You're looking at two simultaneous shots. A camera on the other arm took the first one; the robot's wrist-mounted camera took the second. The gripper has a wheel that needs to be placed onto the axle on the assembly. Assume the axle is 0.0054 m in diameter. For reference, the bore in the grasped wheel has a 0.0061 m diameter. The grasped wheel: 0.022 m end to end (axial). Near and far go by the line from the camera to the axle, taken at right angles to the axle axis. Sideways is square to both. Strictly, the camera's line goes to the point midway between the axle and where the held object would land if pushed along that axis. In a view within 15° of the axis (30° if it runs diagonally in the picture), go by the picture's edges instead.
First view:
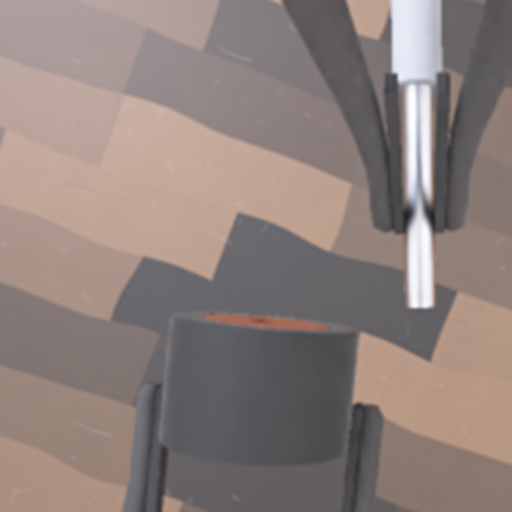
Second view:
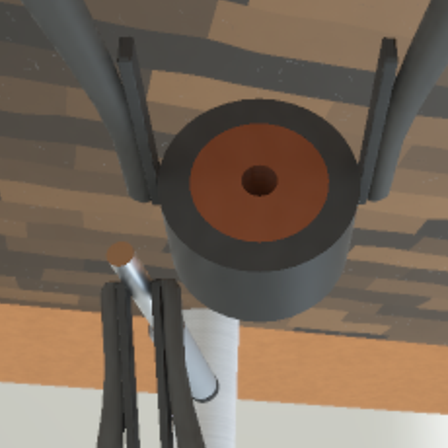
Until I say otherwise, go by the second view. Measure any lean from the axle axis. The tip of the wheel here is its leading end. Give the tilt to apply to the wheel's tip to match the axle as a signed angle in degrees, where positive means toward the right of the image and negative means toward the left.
+6°
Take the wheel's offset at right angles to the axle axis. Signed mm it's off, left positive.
-25.3 mm
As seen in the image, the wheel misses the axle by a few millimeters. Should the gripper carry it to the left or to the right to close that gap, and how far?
To the left, 25.3 mm
